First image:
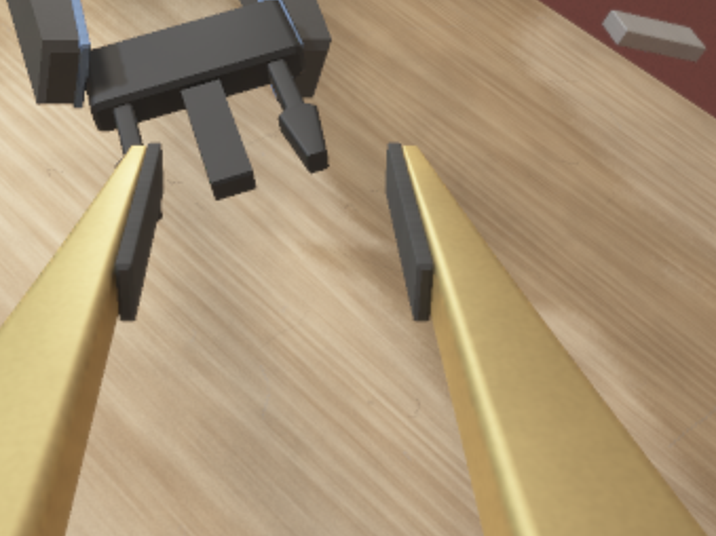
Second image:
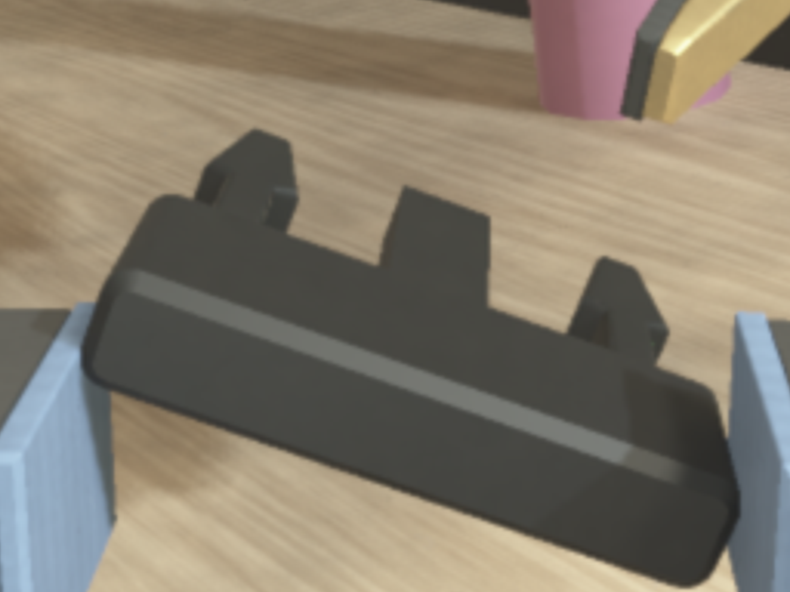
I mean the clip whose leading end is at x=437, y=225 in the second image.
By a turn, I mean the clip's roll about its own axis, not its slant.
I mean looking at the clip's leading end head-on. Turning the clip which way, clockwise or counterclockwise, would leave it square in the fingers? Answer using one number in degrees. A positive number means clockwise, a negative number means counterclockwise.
20
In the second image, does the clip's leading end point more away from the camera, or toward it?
Away
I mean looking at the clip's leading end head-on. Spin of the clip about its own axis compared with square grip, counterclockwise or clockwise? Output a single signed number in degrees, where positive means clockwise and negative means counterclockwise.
-20
